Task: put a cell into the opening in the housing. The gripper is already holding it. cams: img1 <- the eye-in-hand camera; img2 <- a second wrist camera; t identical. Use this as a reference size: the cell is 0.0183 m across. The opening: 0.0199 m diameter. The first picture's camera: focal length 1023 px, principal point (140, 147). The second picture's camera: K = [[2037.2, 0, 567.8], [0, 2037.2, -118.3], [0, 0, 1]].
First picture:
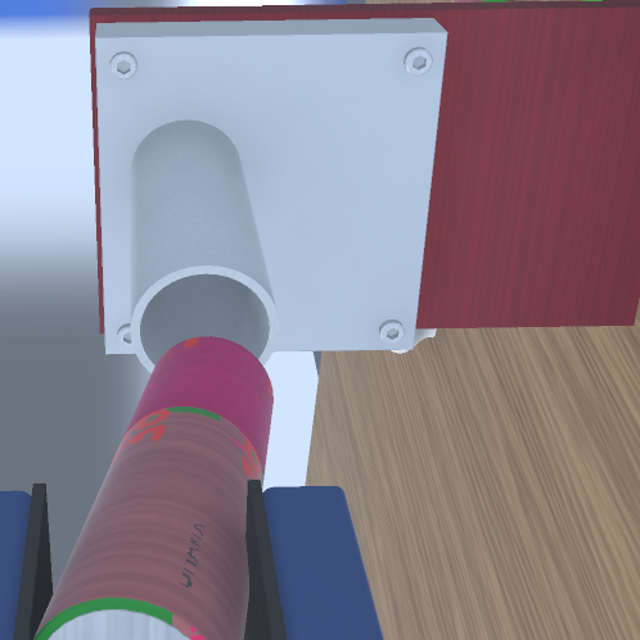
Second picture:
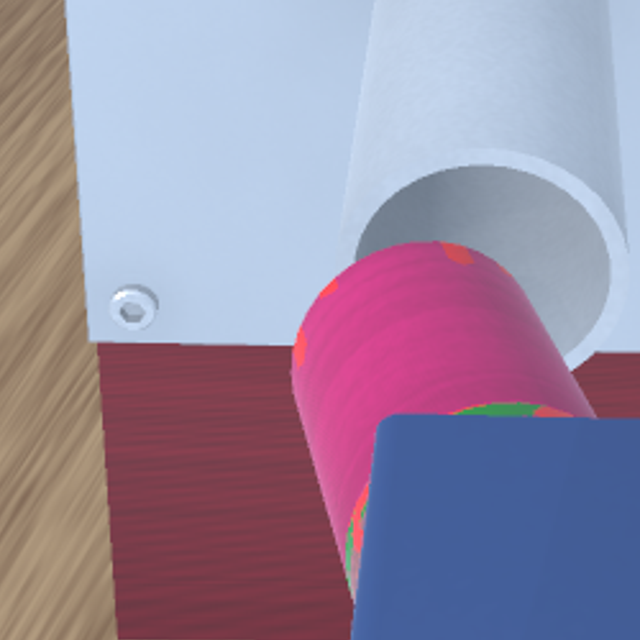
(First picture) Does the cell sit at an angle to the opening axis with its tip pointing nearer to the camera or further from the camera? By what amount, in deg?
Further, 15°
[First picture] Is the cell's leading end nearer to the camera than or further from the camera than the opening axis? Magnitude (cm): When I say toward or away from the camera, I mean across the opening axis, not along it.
Further, 0.46 cm
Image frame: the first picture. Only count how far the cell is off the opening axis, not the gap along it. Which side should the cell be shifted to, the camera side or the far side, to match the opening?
The camera side, 4.6 mm.
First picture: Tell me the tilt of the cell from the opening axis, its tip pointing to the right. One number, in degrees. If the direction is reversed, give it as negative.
9
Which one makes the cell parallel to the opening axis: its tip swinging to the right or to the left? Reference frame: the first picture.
Left
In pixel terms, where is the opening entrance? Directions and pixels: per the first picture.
(204, 330)
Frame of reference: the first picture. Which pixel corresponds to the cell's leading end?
(210, 395)
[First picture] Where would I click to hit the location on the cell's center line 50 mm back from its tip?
(154, 595)
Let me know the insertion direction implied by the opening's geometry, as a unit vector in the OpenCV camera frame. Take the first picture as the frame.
[-0.01, -0.39, 0.92]
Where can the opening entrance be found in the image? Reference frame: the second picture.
(482, 275)
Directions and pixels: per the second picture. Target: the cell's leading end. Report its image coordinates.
(415, 356)
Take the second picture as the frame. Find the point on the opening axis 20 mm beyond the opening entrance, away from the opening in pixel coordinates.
(476, 444)
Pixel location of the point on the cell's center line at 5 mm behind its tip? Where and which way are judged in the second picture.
(429, 387)
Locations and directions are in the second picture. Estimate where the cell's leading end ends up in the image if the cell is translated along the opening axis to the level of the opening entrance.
(422, 277)
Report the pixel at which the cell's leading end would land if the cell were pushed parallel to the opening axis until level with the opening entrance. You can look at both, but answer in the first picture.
(206, 355)
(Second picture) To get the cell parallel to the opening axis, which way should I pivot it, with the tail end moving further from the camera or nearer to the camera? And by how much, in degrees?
Further, 11°
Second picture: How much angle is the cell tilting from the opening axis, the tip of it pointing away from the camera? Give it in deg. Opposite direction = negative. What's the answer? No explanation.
11
